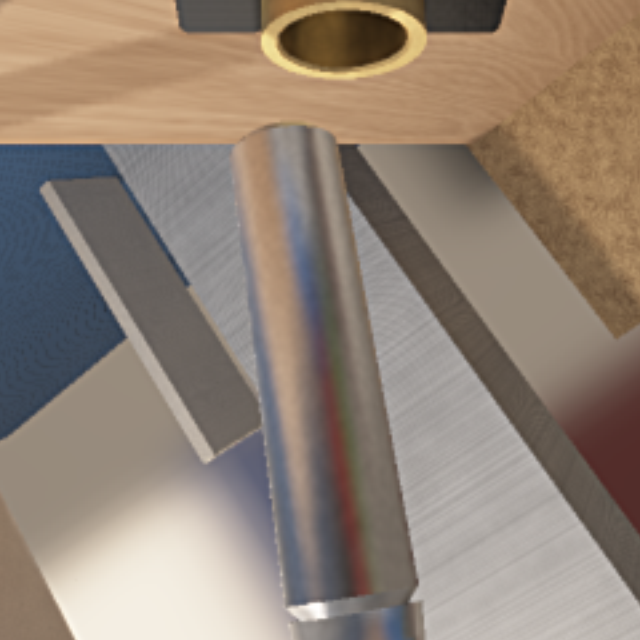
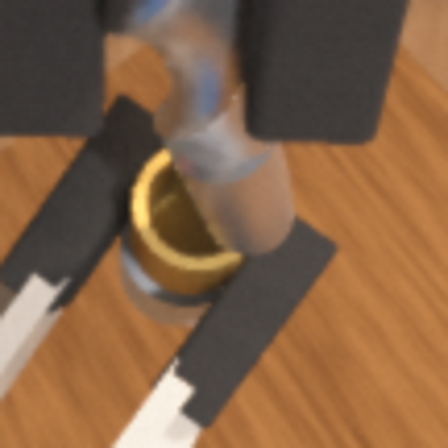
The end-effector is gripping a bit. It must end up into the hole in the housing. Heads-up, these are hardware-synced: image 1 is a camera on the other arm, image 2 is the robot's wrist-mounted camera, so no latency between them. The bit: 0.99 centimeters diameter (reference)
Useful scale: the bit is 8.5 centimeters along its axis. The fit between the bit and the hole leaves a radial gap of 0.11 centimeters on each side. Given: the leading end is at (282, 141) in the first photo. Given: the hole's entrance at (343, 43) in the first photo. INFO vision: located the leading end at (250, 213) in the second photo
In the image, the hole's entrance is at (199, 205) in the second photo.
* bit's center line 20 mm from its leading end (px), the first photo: (315, 359)
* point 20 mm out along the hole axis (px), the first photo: (348, 248)
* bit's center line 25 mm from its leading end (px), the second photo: (231, 161)
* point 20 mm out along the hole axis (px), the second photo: (211, 168)
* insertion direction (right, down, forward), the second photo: [-0.01, 0.14, 0.99]
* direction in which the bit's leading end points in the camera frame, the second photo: [0.16, 0.15, 0.98]
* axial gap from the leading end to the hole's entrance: 9.8 mm
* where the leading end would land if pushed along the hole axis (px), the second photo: (242, 229)
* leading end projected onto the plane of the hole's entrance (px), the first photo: (282, 46)

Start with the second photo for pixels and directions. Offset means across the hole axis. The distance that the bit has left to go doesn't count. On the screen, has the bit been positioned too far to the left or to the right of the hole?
It has been positioned too far to the right.

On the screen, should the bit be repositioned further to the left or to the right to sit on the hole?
It should be repositioned further to the left.

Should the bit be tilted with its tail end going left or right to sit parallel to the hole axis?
right

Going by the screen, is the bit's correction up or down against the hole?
The correction is up on the screen.

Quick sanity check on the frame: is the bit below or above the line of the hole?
Below

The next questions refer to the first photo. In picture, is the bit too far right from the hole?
No

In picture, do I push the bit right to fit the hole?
Yes
